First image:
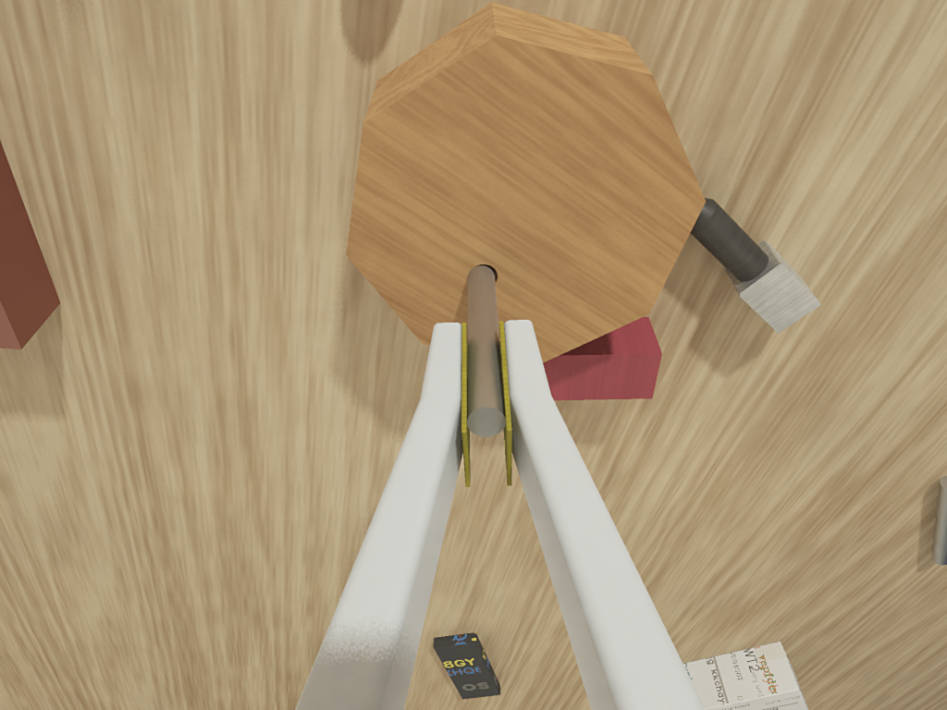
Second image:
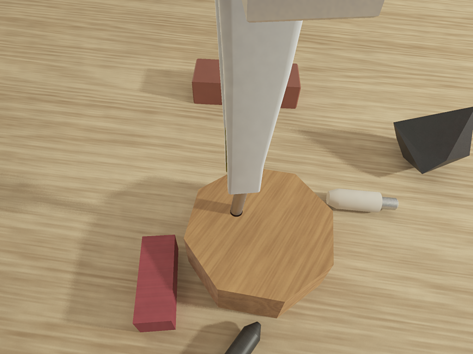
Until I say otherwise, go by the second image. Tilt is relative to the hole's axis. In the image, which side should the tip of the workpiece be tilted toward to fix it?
Right

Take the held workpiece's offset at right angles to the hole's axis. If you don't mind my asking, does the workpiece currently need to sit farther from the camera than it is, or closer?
closer

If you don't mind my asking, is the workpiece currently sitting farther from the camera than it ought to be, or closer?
farther

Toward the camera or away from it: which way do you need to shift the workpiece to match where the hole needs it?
Toward
